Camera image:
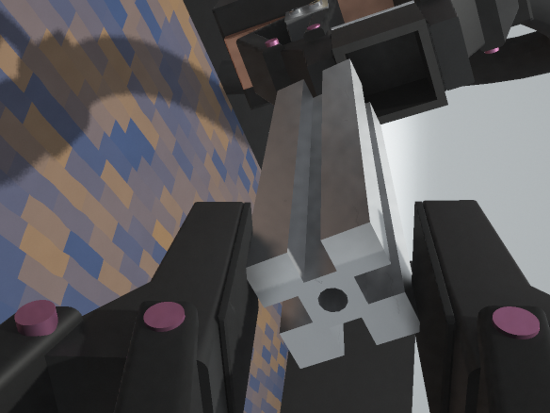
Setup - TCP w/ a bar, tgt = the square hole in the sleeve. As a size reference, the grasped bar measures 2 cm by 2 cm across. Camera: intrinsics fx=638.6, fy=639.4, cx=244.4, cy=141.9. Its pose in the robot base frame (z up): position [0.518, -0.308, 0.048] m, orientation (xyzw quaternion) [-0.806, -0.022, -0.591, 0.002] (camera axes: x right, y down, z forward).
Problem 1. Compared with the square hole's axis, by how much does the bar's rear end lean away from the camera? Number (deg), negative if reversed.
0
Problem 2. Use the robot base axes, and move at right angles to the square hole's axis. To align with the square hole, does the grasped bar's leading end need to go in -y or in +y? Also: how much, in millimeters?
+y, 2.9 mm
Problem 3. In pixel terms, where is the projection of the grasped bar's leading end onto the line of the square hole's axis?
(396, 98)
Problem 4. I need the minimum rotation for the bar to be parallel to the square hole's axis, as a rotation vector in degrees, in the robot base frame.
[0, 0, 0]
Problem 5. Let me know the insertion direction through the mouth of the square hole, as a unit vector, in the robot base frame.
[0.88, 0.43, -0.17]
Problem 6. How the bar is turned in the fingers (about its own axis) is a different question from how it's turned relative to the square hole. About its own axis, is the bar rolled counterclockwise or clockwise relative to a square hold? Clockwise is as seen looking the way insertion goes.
counterclockwise
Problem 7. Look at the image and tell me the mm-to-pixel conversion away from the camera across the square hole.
3.4
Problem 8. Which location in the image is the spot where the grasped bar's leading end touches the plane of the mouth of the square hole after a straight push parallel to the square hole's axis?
(329, 87)
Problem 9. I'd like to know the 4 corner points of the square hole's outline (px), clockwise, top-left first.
(343, 54), (418, 30), (437, 99), (364, 121)
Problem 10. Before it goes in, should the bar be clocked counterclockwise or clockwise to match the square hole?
clockwise
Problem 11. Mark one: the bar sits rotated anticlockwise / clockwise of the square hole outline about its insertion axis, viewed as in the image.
anticlockwise
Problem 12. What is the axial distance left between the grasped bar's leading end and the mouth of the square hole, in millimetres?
17.0 mm
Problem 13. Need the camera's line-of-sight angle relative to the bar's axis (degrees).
21°
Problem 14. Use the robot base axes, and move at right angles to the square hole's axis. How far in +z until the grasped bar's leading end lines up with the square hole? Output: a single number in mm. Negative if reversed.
16.7
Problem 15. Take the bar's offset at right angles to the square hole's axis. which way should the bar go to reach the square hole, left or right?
right
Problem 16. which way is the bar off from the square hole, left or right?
left
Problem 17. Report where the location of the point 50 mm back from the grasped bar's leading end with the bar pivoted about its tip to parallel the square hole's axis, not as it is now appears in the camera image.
(331, 204)
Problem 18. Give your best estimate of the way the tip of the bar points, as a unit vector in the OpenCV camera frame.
[0.11, -0.40, 0.91]
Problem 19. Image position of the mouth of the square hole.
(390, 77)
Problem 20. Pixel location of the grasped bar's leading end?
(329, 108)
